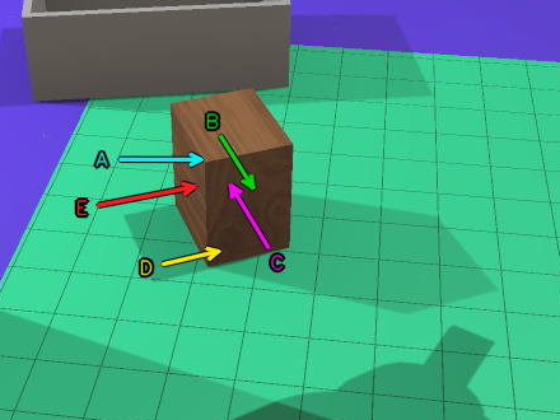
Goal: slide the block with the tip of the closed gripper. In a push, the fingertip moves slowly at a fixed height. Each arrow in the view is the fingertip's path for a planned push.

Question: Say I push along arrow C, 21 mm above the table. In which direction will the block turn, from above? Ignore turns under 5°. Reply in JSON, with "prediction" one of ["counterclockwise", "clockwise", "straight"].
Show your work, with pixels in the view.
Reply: The push goes from (268, 247) to (231, 185).
In the view, it goes mostly up.
The center of mass is at (230, 175). Projected to the push's height, it's at (230, 183).
The push's line passes through the center of mass.
Pushing up, through the center of mass, slides it with almost no turn.
Answer: {"prediction": "straight"}
